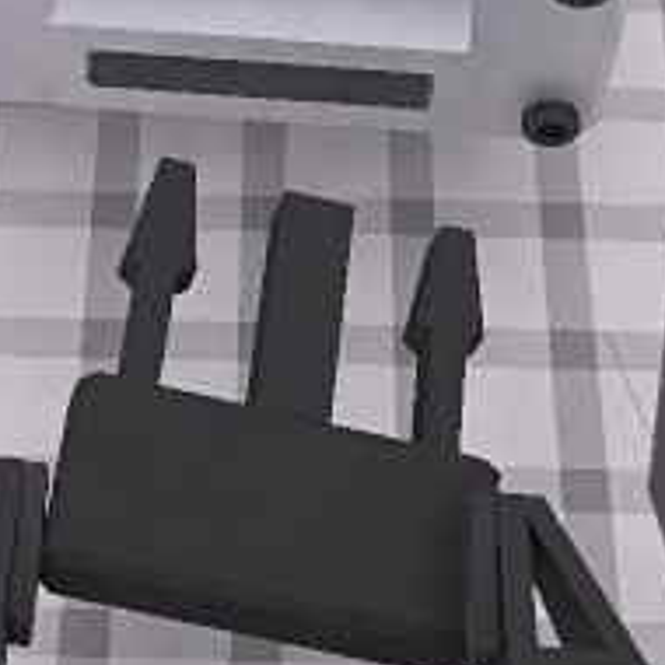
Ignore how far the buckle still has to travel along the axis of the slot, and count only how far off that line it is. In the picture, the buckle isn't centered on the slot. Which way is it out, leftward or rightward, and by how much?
Rightward, 6.2 mm

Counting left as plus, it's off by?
-6.2 mm

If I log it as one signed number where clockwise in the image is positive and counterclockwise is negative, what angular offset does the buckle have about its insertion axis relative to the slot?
13°

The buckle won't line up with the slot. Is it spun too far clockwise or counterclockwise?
It's spun 13° too far clockwise.

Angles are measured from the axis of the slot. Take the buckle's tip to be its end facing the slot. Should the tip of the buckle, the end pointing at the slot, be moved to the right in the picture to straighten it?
No

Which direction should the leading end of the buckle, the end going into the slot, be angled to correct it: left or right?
left

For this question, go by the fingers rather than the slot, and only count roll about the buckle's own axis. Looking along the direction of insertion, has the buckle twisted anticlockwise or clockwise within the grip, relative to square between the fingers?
clockwise
